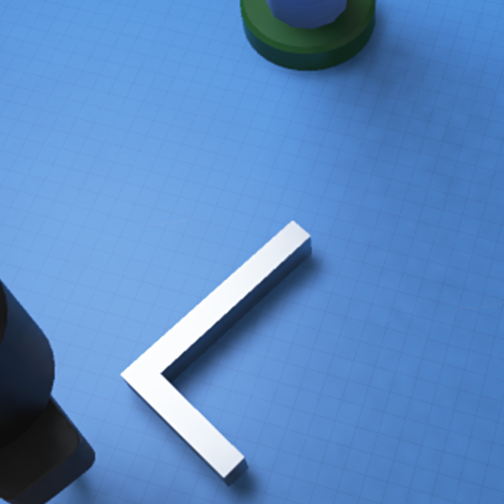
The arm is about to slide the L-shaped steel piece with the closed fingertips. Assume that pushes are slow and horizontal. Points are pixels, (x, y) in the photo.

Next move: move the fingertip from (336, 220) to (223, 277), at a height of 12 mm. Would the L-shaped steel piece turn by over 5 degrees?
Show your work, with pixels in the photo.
In the photo, it goes mostly left.
The center of mass is at (212, 349).
The push's line passes above the center of mass.
Pushing left, above the center of mass, turns it counterclockwise.
Answer: Yes
